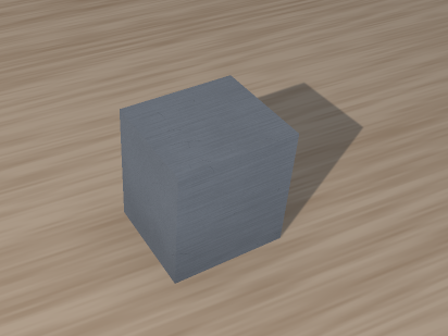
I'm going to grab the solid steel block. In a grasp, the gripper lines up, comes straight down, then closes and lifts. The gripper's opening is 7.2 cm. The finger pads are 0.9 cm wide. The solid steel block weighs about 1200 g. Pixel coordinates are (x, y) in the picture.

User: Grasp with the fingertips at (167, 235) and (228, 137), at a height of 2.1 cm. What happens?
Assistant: A finger hits the solid steel block on the way in.
